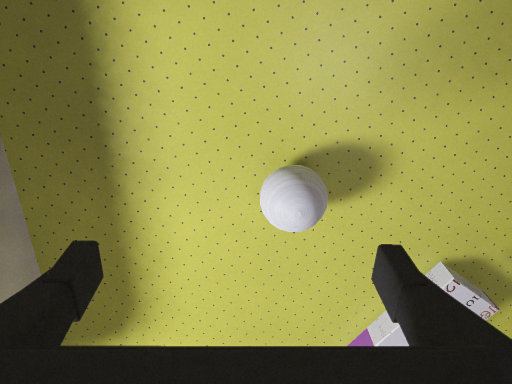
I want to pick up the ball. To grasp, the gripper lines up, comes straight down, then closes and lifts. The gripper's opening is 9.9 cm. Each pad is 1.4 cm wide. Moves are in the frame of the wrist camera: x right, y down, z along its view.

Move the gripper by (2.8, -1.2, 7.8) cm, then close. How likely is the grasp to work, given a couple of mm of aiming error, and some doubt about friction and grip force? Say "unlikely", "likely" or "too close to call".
unlikely

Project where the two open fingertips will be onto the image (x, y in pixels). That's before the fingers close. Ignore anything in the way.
(208, 213) and (379, 215)

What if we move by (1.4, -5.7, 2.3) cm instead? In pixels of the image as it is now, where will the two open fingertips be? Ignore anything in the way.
(156, 113) and (389, 119)

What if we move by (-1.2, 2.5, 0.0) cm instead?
(66, 330) and (340, 331)

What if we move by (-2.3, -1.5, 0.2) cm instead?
(41, 217) and (311, 221)
